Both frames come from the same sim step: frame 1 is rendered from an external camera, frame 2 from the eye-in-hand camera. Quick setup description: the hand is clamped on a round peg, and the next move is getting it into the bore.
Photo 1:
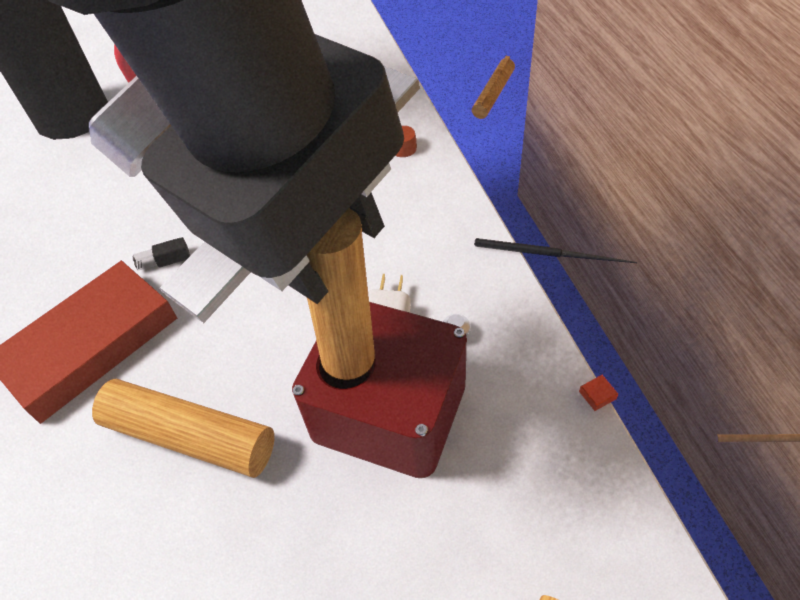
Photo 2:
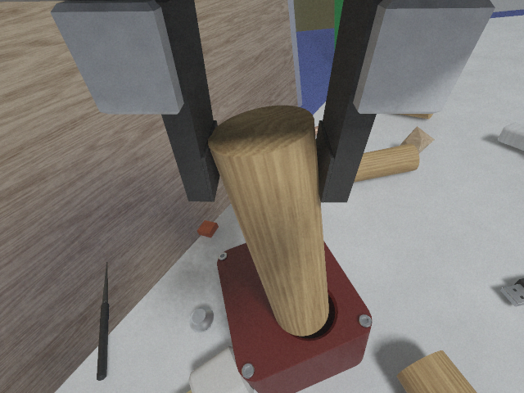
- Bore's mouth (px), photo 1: [345, 363]
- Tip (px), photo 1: [347, 355]
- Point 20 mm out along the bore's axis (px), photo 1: [341, 344]
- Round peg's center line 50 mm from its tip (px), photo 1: [339, 304]
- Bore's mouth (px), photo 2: [306, 307]
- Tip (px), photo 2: [300, 306]
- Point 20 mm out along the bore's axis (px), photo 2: [303, 291]
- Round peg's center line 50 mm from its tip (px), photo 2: [288, 251]
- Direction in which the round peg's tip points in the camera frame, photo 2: [0.21, 0.75, 0.63]
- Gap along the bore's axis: 4 mm
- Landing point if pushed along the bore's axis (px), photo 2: [301, 309]
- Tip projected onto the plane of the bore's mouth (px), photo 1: [348, 359]

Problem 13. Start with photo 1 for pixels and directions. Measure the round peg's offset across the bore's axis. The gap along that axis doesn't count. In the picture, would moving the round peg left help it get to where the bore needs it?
Yes

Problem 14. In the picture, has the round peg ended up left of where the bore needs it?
No

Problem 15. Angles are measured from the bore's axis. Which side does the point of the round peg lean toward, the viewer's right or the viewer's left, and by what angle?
The viewer's left, 2°

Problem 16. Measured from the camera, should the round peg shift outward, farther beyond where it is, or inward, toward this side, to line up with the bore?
Inward

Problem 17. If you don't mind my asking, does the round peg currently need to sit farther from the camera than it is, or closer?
closer

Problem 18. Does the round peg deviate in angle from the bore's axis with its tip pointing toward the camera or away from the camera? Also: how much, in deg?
Away, 1 degree

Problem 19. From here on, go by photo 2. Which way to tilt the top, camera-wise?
Toward the camera.

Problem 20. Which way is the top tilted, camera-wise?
Away from the camera.

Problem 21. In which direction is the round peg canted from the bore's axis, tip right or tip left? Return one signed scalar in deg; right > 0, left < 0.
1
